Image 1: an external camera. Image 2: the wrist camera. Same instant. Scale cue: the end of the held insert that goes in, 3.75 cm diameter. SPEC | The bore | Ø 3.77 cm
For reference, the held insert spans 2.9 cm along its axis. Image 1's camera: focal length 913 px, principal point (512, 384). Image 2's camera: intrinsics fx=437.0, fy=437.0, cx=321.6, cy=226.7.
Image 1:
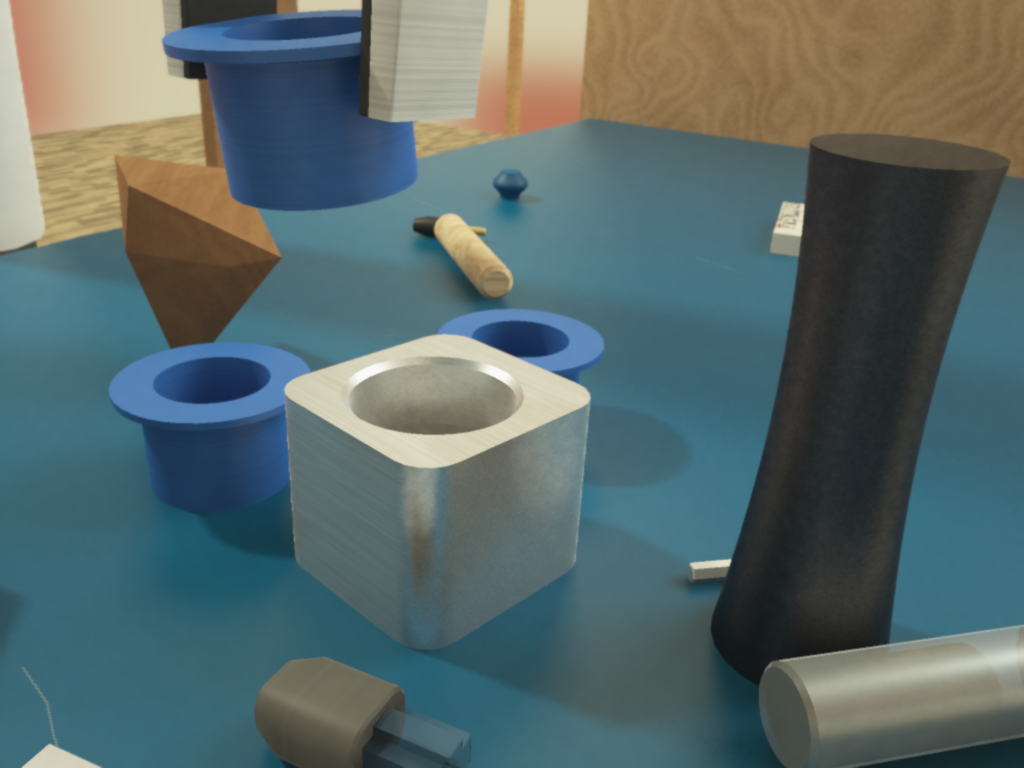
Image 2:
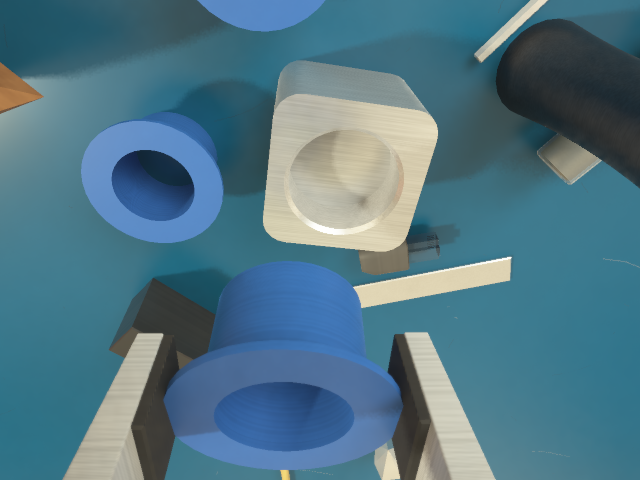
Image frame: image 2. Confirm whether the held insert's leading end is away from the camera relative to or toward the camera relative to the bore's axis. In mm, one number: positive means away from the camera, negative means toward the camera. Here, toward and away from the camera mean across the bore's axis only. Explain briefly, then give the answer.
Image 2: leading end at (290, 312), bore at (344, 184)
Image 1: leading end at (325, 181), bore at (433, 392)
Let g be the gap along the axis, d the offset away from image 2's camera, and s the offset to the right in image 2
s ≈ -18.7 mm
In image 2 it looks 30.2 mm out along the axis: 0.47 g + 0.87 d + 0.12 s = 30.2
In image 1 it looks 42.4 mm out along the axis: 0.9 g - 0.35 d - 0.25 s = 42.4
Solving: g = 46.6 mm, d = 12.1 mm
Answer: 12.1
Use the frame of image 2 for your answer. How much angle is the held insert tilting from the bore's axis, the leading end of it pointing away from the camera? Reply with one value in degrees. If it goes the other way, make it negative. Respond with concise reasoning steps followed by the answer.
If it were straight, the held insert would be seen about 44° from end-on
It's seen about 50° from end-on
Its tail end leans 50 - 44 = 6° away from the camera, so its leading end points toward the camera
Answer: -6
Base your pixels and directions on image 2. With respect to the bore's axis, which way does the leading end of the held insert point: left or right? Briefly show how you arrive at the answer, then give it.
Leading end at (290, 312)
20 mm back along its center line: (286, 381)
If it were straight, that would be at (288, 375)
The difference has a component of 3.2 px left
At about 4.41 px/mm, that's 3.2 / 4.41 = 0.7 mm
Its tail end leans asin(0.7 / 20) = 2° that way, so its leading end points right
Answer: right
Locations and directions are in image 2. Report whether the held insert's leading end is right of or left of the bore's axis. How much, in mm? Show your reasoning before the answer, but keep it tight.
Leading end at (290, 312), bore at (344, 184)
Gap along the axis ≈ 46.4 mm
Pushed straight in, it lands at (292, 219)
Its miss has a component of 54.1 px left
Scale that way ≈ 2.9 px/mm
Offset = 54.1 / 2.9 = 18.7 mm
Answer: left, 18.7 mm
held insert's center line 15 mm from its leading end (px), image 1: (314, 105)
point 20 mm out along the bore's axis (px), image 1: (434, 308)
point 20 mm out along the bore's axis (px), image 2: (350, 215)
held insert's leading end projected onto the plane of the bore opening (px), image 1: (333, 388)
